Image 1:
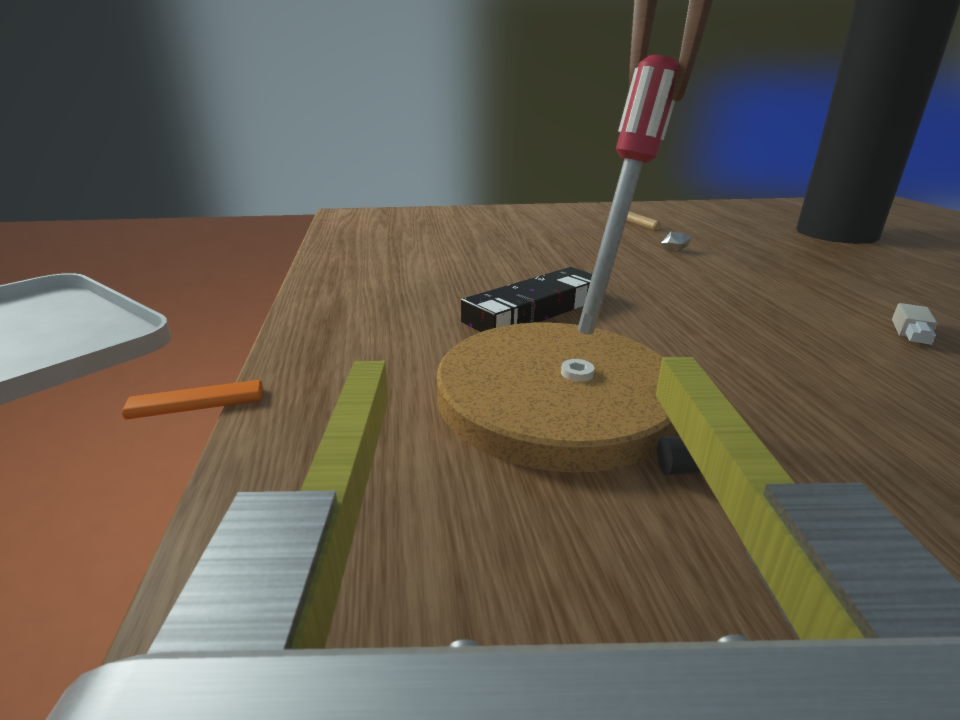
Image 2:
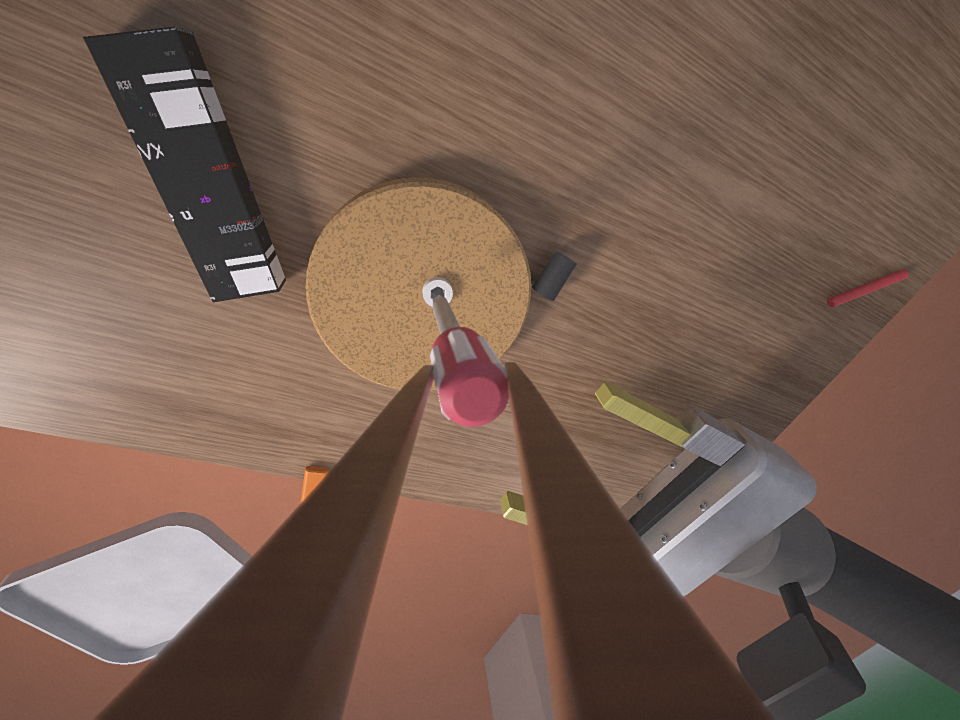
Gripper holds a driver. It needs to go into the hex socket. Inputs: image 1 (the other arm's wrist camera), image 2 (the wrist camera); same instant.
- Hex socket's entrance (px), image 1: (578, 366)
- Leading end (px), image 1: (585, 332)
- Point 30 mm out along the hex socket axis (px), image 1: (584, 311)
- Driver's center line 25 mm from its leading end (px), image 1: (598, 283)
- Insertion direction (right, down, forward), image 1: [-0.01, 0.88, 0.47]
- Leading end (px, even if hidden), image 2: (439, 302)
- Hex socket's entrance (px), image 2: (437, 294)
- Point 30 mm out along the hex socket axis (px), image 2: (442, 318)
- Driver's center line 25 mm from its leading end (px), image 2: (443, 313)
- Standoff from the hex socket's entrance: 18.1 mm
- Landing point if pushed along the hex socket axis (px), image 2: (436, 289)
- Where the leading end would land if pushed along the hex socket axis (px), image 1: (581, 364)
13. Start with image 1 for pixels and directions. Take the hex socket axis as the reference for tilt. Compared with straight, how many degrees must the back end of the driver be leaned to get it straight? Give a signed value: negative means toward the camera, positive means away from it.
-9°
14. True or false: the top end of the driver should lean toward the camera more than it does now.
True
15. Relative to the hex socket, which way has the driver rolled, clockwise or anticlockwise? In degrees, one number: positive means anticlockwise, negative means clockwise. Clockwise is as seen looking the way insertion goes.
5
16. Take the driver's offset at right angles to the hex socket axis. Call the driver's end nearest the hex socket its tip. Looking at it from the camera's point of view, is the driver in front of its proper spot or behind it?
behind
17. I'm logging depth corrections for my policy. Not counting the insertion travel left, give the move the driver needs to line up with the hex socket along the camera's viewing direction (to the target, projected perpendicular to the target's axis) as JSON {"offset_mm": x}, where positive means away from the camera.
{"offset_mm": -2.4}
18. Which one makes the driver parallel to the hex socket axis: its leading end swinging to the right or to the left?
Right
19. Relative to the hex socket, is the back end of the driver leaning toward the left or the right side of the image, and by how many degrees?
Toward the right side, 9 degrees
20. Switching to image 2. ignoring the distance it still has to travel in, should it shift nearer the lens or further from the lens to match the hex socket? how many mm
further from the lens, 2.9 mm
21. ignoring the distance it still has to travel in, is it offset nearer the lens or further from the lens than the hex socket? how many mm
nearer the lens, 2.9 mm
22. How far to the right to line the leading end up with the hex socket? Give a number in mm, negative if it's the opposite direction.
0.1
